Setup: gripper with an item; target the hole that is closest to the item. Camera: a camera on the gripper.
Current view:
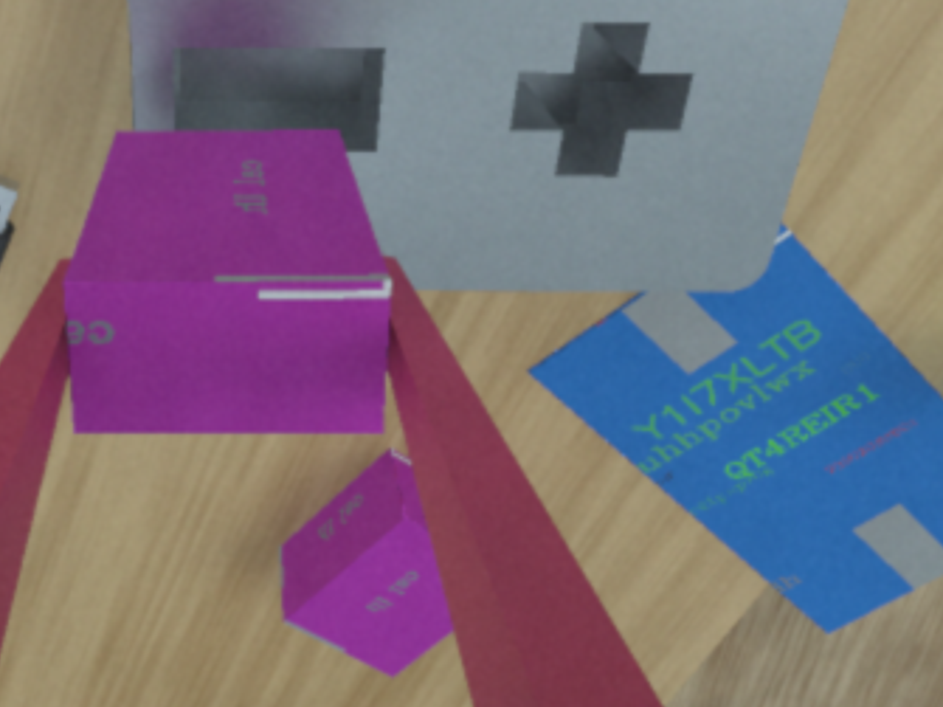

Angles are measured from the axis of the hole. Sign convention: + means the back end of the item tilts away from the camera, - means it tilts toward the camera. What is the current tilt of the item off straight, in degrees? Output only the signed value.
-8

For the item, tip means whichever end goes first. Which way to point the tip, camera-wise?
Toward the camera.

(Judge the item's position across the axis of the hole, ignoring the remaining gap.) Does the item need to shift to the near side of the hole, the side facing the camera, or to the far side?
near

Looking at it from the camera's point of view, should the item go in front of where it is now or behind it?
front

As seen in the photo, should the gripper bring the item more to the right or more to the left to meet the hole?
It should bring it more to the right.
